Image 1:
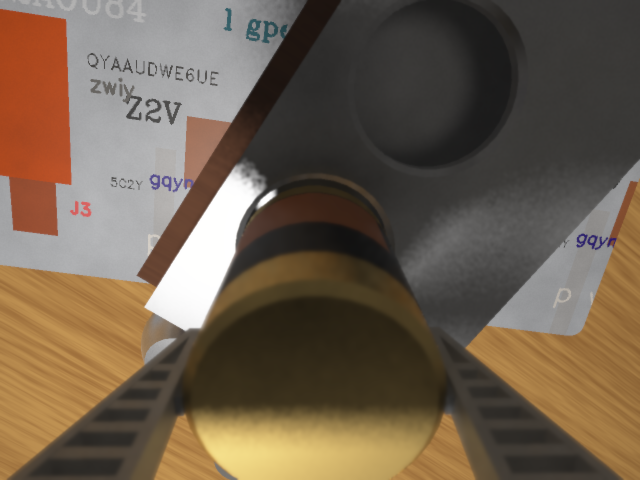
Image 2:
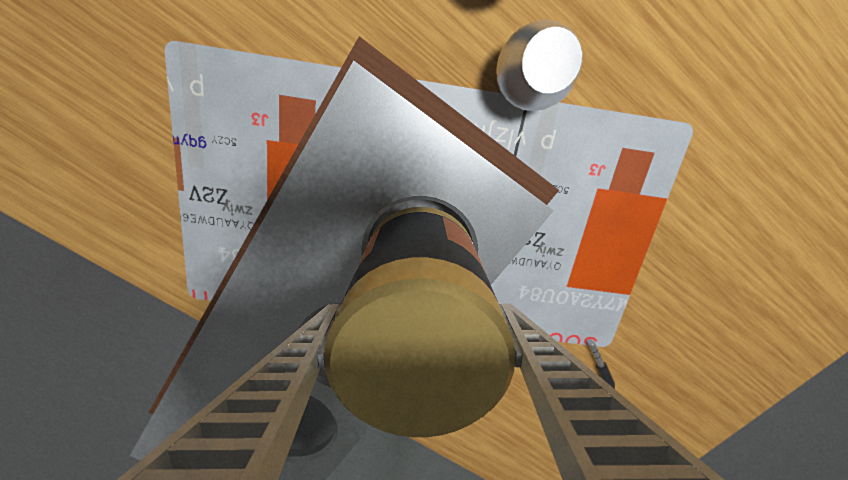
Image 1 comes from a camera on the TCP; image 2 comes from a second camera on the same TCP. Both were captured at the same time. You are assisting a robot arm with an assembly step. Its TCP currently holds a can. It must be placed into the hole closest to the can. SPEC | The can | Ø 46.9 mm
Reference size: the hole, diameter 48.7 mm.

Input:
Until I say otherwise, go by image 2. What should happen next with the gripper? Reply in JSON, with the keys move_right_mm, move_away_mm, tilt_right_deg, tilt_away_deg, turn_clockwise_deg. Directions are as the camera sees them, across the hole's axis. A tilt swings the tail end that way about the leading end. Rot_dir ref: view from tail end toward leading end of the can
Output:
{"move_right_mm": -0.3, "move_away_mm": -0.4, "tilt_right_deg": 0, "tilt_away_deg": 0, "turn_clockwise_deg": 0}
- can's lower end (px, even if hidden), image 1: (314, 256)
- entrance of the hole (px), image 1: (314, 252)
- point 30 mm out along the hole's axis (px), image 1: (315, 293)
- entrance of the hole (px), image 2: (419, 253)
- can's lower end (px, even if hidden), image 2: (420, 257)
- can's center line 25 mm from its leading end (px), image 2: (420, 283)
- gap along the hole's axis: 4.0 mm
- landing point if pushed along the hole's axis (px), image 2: (420, 254)
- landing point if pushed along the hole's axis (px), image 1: (314, 251)
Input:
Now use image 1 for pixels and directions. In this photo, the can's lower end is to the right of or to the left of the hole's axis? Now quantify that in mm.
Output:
0.3 mm left
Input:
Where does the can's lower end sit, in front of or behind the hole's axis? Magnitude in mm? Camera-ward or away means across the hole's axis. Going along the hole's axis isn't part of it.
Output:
0.4 mm in front
